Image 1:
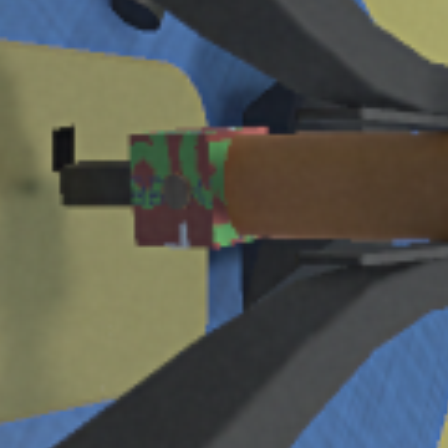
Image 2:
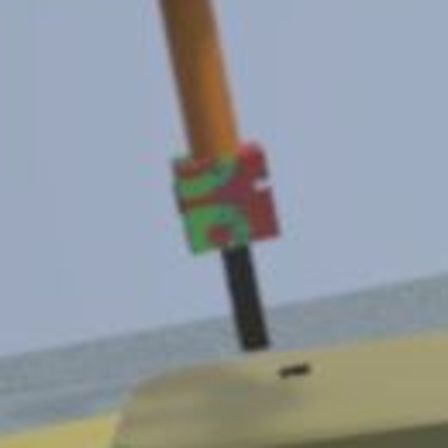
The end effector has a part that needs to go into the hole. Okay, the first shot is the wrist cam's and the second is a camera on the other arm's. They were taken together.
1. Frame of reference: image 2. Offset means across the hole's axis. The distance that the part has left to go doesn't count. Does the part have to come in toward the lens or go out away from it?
out
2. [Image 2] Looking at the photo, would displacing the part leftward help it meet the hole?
No
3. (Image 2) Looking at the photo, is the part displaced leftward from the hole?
Yes
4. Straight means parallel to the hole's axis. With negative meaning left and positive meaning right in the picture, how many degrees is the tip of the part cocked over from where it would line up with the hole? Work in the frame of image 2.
4°
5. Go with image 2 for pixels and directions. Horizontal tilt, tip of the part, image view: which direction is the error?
Right
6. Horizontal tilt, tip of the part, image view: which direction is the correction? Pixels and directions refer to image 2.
Left
